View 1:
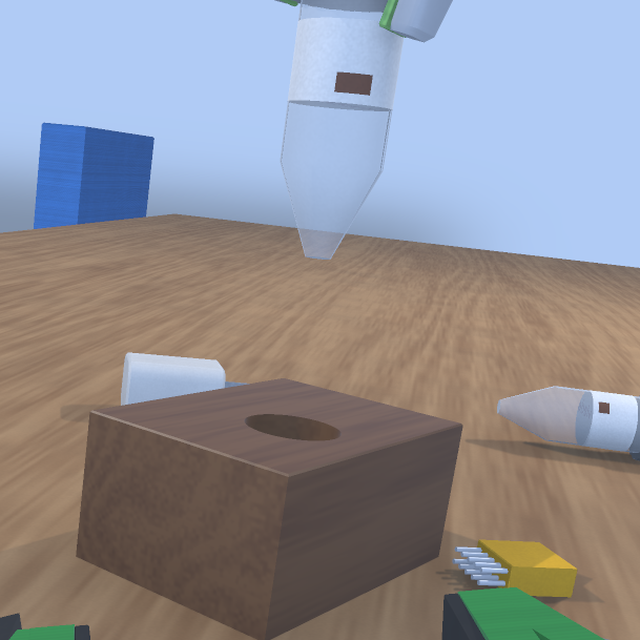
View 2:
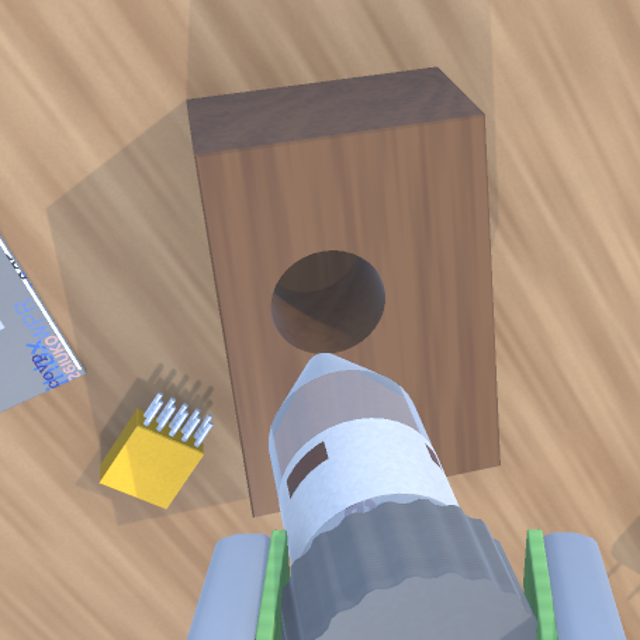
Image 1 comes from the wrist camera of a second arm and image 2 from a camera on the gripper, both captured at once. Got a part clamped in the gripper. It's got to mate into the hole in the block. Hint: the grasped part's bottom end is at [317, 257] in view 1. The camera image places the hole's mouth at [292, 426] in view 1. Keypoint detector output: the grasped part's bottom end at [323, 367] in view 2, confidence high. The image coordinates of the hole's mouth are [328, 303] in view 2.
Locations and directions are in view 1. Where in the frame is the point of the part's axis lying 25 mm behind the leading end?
[333, 145]
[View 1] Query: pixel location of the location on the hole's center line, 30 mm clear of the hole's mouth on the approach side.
[309, 308]
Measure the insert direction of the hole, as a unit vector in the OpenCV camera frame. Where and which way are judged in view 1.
[-0.10, 0.97, 0.24]
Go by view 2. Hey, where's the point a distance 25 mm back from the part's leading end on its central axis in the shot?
[350, 453]
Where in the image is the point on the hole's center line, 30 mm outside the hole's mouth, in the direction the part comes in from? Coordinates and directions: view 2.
[354, 376]
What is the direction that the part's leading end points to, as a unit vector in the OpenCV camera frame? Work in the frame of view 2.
[-0.24, -0.38, 0.89]
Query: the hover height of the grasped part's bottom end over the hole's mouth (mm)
43
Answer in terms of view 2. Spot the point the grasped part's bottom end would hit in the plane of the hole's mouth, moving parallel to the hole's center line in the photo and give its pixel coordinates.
[290, 260]
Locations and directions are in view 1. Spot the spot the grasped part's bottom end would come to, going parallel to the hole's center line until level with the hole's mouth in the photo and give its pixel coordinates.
[291, 439]
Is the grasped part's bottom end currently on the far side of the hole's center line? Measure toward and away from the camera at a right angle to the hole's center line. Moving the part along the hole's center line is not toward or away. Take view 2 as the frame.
No
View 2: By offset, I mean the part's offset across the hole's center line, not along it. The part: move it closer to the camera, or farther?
Farther
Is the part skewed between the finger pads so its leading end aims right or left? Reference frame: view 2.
Left
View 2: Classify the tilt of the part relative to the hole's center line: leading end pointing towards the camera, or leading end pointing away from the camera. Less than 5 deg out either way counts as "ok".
ok
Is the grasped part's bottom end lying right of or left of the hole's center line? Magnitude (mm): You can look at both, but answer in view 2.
5 mm left
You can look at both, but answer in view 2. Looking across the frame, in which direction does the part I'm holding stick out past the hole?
To the left.
